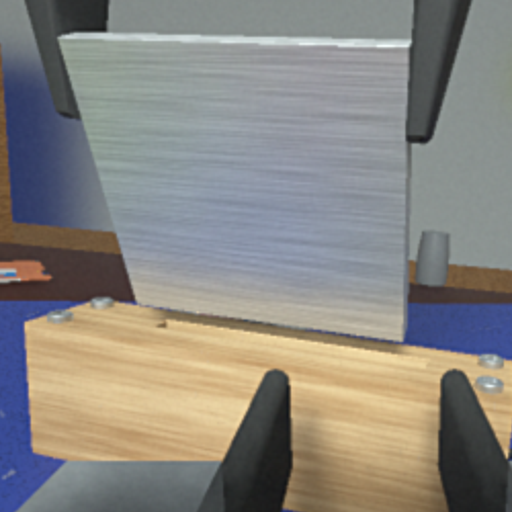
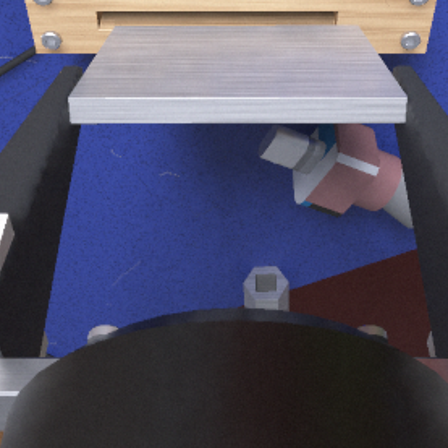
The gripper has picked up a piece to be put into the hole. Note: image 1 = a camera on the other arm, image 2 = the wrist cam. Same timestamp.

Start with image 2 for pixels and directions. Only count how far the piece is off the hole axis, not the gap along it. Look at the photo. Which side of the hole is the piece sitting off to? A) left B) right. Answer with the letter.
B
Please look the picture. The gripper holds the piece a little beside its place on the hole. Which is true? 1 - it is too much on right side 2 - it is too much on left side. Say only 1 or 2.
1
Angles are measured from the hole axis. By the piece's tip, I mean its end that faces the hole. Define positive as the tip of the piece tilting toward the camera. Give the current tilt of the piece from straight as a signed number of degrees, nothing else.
-21
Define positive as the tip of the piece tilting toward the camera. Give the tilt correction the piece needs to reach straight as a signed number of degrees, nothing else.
21
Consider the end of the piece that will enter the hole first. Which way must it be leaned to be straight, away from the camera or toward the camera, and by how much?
Toward the camera, 21°
